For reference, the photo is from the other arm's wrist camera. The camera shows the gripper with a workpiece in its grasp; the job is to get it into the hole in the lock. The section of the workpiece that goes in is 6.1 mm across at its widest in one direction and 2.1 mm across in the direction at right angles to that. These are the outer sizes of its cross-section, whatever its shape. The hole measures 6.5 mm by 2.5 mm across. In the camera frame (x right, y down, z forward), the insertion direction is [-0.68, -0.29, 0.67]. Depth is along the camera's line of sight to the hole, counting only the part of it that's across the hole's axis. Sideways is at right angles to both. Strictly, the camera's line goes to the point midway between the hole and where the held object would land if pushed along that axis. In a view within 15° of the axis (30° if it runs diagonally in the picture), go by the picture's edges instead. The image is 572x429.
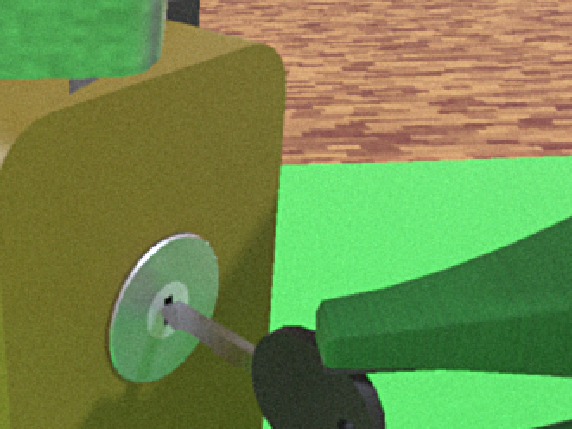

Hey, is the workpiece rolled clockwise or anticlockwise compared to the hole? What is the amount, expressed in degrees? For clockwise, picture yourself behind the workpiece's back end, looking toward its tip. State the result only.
Anticlockwise, 5°
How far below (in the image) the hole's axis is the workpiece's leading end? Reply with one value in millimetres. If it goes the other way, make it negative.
0.0
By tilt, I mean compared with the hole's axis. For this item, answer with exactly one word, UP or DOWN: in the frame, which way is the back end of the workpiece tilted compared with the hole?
DOWN
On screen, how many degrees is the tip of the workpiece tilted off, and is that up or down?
3°, up
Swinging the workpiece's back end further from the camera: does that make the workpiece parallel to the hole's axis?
Yes
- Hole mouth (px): x=168, y=310
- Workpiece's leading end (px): x=166, y=309
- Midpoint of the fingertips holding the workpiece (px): x=316, y=418
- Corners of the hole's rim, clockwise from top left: x=164, y=298, x=172, y=293, x=172, y=321, x=163, y=326
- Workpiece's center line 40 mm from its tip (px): x=326, y=409
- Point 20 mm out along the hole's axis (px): x=248, y=351
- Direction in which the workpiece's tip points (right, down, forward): [-0.61, -0.32, 0.72]
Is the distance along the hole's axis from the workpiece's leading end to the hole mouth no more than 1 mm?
Yes
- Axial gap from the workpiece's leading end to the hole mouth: 0.3 mm
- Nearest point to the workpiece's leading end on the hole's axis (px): x=169, y=310
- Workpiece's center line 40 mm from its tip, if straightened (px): x=340, y=399
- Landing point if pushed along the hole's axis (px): x=165, y=308
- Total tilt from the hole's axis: 5°
